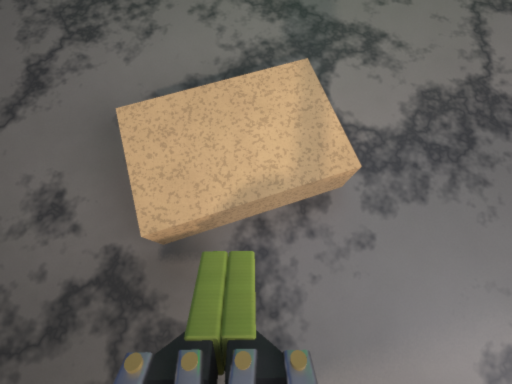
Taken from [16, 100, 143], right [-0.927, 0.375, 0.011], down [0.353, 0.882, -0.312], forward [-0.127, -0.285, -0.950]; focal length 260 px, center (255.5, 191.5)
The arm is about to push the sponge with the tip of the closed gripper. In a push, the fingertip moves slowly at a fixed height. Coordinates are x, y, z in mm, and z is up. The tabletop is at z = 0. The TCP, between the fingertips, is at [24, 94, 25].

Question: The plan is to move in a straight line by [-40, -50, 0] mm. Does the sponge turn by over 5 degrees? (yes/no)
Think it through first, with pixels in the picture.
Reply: The push goes from [229, 271] to [269, 144].
In the picture, it goes mostly up.
The center of mass is at [236, 150]. Projected to the push's height, it's at [235, 141].
The push's line passes right of the center of mass.
Pushing up, right of the center of mass, turns it counterclockwise.
Answer: yes

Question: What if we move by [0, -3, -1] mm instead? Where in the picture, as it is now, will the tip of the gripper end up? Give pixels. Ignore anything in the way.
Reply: [227, 265]

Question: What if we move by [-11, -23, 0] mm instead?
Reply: [234, 214]

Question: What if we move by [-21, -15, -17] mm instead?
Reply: [260, 228]

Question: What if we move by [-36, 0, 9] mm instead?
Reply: [309, 237]

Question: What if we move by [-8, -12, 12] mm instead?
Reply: [234, 234]
